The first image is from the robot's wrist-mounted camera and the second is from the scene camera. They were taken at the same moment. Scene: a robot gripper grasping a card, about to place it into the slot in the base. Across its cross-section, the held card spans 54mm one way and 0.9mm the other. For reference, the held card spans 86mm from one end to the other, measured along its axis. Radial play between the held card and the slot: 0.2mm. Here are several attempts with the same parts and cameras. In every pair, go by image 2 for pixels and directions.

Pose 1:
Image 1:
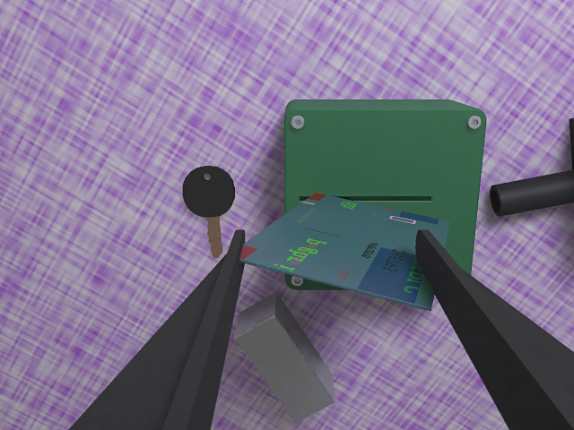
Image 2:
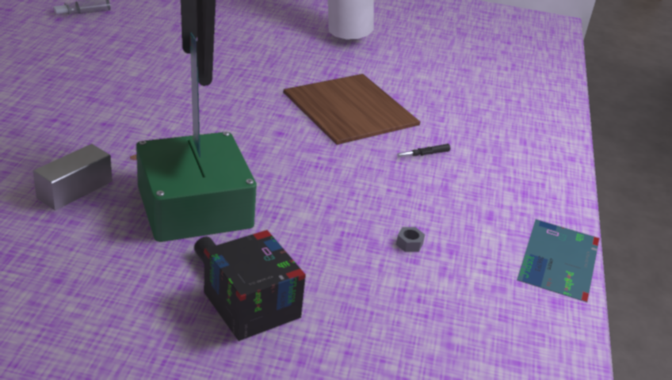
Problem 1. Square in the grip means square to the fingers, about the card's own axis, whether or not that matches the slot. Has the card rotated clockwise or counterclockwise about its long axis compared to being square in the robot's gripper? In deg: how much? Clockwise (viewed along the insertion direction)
Clockwise, 8.2°
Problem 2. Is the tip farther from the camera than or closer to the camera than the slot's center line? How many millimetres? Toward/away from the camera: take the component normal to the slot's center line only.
Closer, 4.5 mm
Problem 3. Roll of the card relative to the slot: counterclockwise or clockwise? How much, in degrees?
Clockwise, 7.8°
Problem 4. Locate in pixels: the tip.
(196, 148)
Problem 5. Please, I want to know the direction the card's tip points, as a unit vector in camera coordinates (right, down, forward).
[-0.02, 0.95, 0.30]

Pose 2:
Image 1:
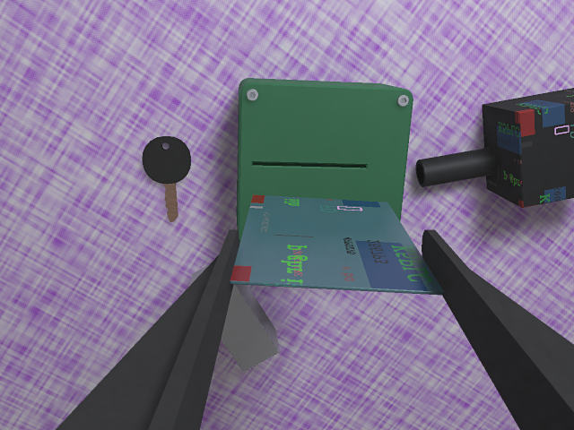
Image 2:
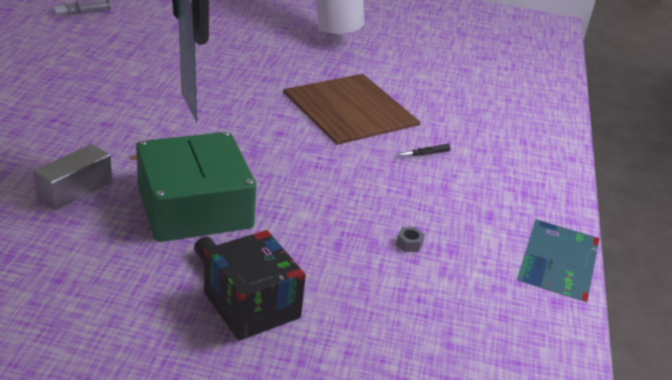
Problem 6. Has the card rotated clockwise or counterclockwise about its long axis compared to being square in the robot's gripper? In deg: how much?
Clockwise, 3.3°
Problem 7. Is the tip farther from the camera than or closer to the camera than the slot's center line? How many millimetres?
Farther, 0.8 mm
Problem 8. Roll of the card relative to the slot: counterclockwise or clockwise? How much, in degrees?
Clockwise, 0.7°
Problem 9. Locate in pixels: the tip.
(188, 107)
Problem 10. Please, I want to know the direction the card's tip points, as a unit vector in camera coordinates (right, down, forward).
[-0.06, 0.87, 0.50]

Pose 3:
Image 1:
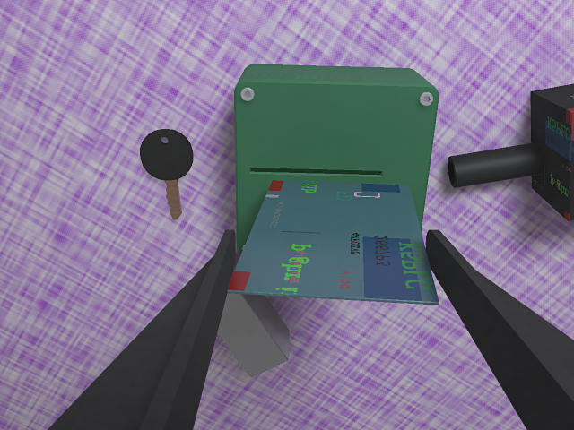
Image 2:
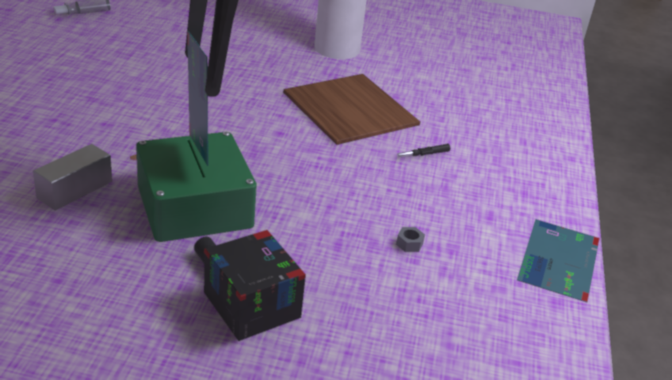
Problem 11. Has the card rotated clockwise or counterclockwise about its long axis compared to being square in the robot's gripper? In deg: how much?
0.0°
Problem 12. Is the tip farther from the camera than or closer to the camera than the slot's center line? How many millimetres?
Closer, 8.8 mm
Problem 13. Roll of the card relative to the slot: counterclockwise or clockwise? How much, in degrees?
Counterclockwise, 1.5°
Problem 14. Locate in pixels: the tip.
(198, 150)
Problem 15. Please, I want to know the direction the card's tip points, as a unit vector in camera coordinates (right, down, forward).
[-0.07, 0.86, 0.50]

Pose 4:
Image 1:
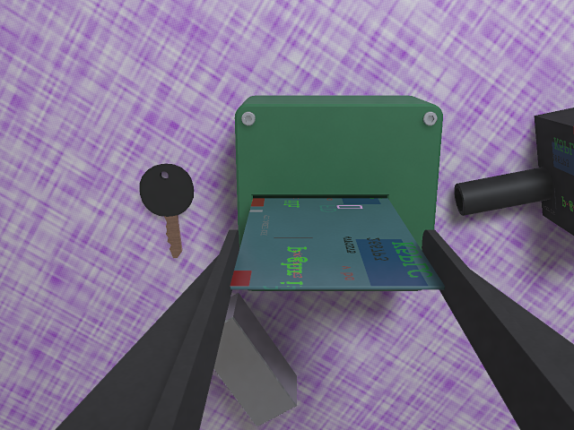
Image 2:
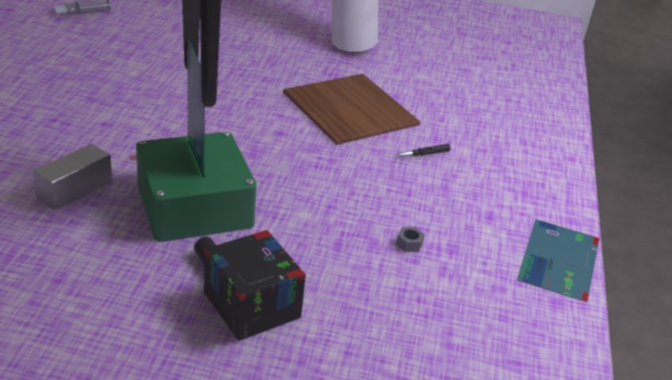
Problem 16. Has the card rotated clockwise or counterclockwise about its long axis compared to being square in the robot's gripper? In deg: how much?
0.0°
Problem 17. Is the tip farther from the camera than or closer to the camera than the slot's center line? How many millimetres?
0.0 mm
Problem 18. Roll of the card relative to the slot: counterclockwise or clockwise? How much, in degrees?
0.0°
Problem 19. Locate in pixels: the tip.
(195, 154)
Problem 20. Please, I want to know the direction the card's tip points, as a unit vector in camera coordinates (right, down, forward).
[-0.10, 0.81, 0.58]
